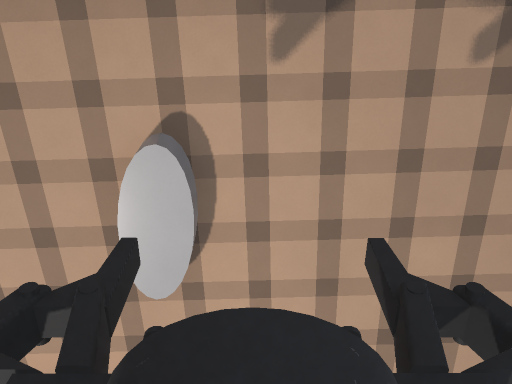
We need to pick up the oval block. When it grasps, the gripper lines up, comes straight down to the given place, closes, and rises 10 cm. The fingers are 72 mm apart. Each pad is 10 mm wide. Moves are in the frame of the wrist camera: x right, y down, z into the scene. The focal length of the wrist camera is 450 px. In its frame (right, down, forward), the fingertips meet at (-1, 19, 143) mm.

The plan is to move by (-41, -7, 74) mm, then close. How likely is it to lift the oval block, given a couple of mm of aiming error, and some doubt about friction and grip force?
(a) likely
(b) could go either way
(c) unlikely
a

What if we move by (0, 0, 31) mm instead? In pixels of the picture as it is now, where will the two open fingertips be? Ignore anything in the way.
(159, 240) and (346, 241)

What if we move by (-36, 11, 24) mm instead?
(58, 273) and (253, 274)
